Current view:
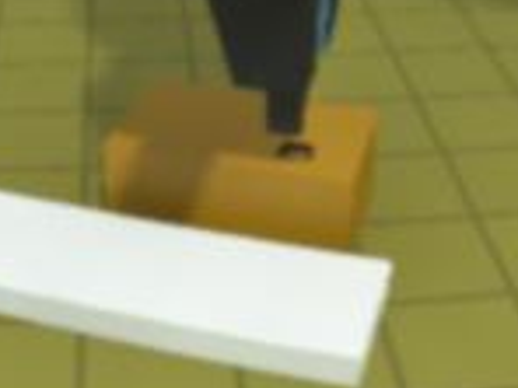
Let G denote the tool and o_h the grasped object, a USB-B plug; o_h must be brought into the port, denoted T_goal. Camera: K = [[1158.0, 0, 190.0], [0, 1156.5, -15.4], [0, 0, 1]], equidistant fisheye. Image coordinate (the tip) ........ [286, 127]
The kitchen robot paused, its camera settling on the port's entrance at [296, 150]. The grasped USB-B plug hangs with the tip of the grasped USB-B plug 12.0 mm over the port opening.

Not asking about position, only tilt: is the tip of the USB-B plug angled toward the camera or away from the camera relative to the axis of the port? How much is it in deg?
Can't tell exactly from this view: somewhere between 1° toward and 28° away. A closer look or another angle would help.
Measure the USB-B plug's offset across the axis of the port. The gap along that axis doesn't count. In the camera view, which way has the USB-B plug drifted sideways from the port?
To the left
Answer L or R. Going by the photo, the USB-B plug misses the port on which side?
L
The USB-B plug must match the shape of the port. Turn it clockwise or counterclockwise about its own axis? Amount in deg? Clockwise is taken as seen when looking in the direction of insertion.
Can't tell exactly from this view: somewhere between 29° clockwise and 18° counterclockwise. I'd look again from closer, or from another side.
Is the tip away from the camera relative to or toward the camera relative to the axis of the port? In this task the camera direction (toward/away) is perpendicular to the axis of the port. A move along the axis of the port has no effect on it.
Toward
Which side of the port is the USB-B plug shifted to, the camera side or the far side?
The camera side, 10.3 mm.
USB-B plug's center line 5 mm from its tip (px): [287, 108]
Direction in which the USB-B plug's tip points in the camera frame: [0.02, 0.91, 0.42]
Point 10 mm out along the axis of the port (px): [297, 114]
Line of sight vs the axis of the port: 60°
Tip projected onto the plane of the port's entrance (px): [285, 172]
